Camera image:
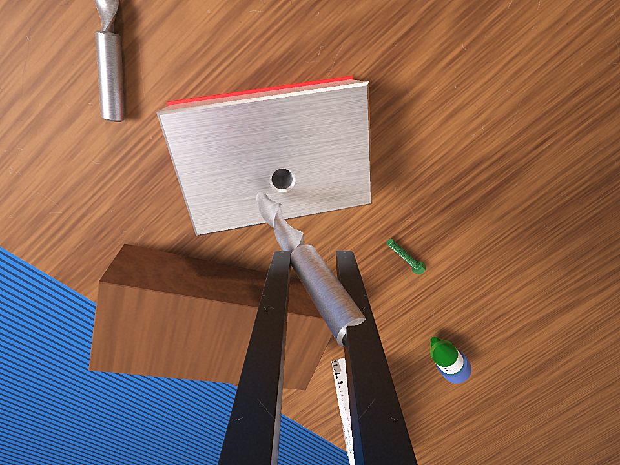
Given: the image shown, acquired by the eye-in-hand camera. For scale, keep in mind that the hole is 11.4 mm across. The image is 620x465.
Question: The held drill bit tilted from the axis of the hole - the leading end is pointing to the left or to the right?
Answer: left
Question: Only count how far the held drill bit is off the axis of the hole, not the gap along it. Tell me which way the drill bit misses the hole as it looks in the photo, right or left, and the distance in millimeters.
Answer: Left, 11.3 millimeters
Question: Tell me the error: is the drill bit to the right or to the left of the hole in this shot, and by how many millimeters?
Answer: To the left, 11.3 millimeters
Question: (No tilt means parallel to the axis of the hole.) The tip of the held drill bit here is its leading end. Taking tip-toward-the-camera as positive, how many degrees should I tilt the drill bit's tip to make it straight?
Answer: -7 degrees
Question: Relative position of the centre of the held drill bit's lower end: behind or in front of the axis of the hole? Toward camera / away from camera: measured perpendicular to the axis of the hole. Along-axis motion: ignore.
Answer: behind
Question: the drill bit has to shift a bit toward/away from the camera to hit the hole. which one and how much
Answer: toward, 4.4 mm
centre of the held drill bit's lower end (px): (264, 199)
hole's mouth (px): (282, 179)
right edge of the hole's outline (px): (292, 177)
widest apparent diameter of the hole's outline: 21 px
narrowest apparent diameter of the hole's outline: 21 px
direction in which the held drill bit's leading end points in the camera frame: [-0.39, -0.50, 0.78]
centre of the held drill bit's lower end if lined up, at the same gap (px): (284, 187)
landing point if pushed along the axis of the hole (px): (263, 192)
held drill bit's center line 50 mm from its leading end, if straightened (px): (272, 248)
